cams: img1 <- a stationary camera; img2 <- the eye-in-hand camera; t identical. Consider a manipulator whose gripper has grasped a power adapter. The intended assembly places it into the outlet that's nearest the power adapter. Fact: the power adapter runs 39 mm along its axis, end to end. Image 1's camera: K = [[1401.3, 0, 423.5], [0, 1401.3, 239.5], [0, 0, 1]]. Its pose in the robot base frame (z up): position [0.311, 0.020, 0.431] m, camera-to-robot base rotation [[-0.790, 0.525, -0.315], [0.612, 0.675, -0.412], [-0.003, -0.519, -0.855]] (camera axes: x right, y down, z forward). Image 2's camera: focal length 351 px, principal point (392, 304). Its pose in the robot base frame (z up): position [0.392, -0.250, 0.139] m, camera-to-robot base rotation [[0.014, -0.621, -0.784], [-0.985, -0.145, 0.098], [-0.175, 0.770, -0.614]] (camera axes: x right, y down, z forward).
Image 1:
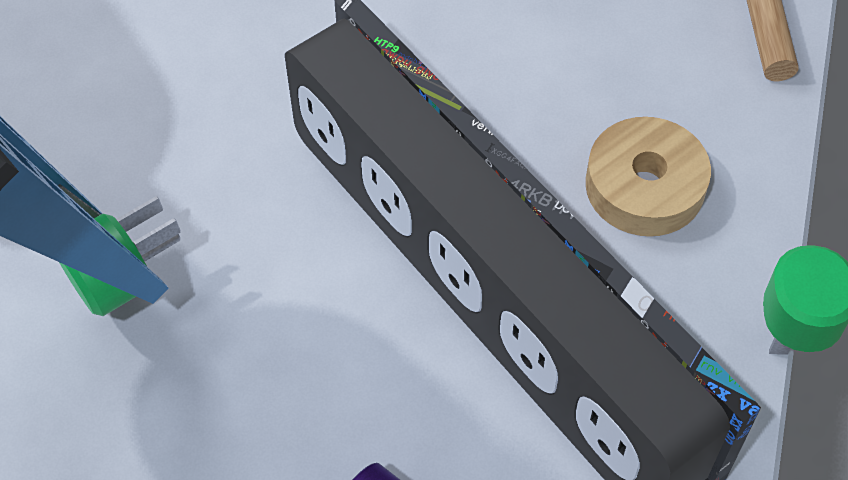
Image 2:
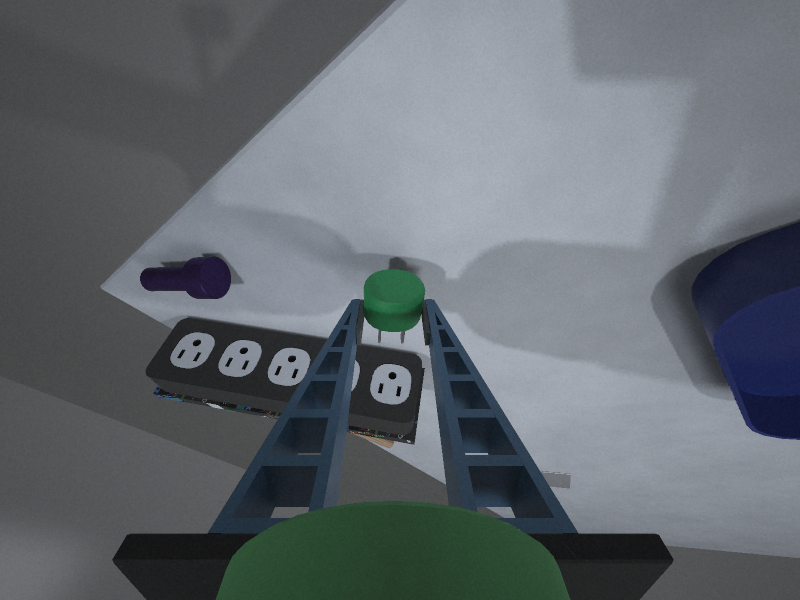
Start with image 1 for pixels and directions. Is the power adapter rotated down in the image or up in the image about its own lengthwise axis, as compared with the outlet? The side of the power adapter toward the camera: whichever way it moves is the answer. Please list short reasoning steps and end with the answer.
Across its tip, its midline runs from (163, 211) to (183, 235)
Matched to the outlet, that would run from (162, 208) to (183, 237)
So it's rolled about 10° up in the image
Final answer: up
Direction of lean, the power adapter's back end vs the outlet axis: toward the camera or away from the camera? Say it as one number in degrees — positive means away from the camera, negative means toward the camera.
2
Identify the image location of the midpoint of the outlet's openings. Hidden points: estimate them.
(321, 126)
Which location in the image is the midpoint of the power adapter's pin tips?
(173, 223)
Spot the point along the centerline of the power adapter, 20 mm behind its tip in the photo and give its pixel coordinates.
(121, 253)
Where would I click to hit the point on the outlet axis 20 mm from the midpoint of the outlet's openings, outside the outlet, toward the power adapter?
(274, 154)
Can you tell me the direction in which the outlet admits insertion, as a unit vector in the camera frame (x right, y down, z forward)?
[0.79, -0.53, 0.32]
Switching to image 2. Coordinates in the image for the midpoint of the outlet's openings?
(391, 383)
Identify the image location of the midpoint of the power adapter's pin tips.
(390, 331)
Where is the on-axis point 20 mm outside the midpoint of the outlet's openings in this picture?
(391, 369)
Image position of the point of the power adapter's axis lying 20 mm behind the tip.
(392, 309)
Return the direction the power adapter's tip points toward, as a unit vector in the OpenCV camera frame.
[-0.06, 0.63, 0.77]
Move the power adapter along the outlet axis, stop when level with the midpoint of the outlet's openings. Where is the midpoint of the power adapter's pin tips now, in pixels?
(389, 380)
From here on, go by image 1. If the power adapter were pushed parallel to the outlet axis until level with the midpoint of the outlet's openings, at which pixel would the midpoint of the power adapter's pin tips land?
(323, 130)
